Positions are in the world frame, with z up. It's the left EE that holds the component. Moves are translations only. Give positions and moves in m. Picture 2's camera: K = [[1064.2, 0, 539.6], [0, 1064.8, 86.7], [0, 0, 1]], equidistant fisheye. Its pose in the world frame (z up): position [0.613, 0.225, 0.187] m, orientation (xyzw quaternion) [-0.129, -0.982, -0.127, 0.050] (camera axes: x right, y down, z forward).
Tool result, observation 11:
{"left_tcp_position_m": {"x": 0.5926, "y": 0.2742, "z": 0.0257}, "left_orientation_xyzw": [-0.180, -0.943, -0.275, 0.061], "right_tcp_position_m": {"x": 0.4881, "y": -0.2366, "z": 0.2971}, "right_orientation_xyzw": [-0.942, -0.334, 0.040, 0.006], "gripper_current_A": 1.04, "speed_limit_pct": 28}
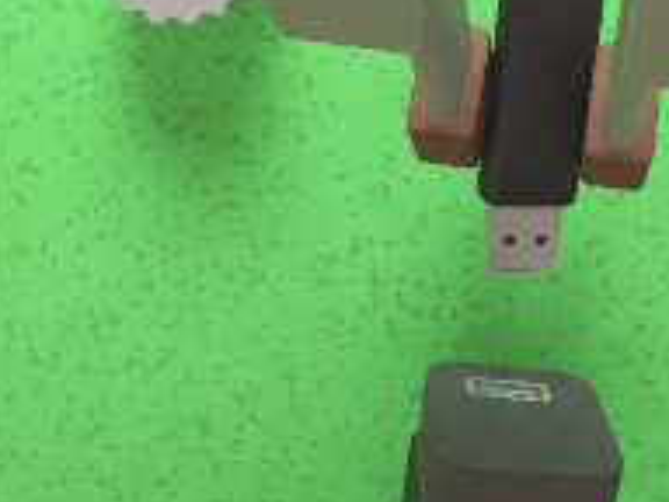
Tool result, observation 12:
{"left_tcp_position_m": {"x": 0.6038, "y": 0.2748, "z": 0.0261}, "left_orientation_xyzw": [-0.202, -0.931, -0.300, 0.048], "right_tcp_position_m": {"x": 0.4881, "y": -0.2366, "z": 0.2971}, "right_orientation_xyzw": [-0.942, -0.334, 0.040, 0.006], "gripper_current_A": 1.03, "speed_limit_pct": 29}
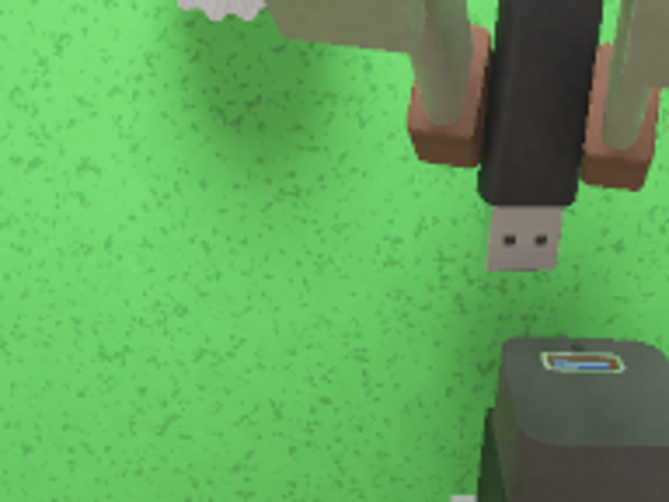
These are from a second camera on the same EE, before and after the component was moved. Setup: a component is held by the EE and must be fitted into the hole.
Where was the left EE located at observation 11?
{"x": 0.5926, "y": 0.2742, "z": 0.0257}
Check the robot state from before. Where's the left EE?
{"x": 0.6038, "y": 0.2748, "z": 0.0261}
